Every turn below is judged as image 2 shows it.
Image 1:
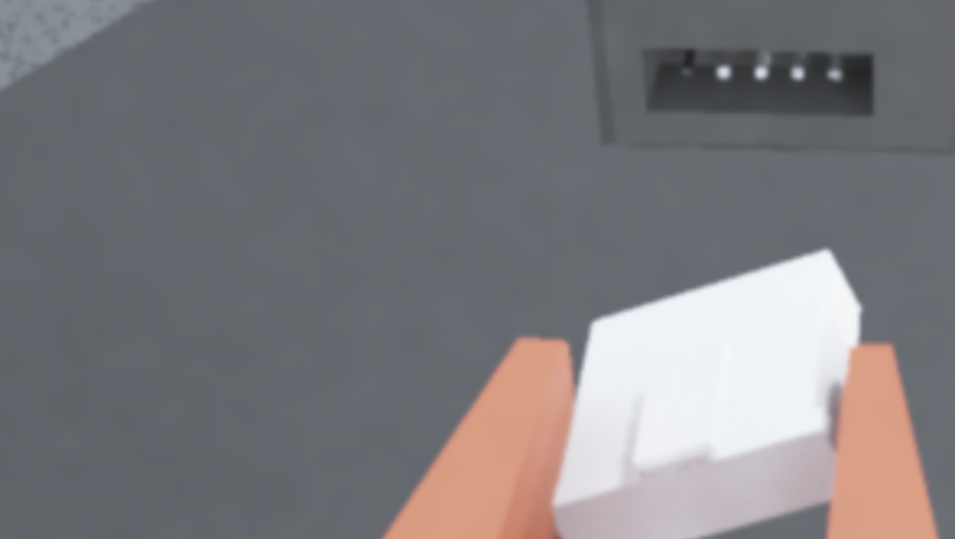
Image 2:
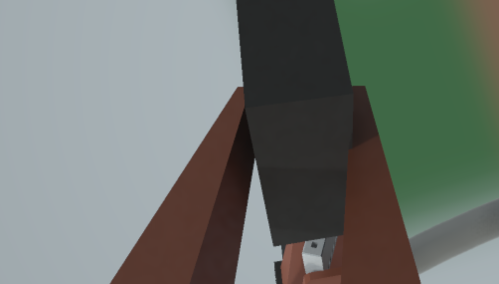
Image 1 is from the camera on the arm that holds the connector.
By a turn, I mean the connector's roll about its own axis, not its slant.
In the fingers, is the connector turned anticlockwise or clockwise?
clockwise
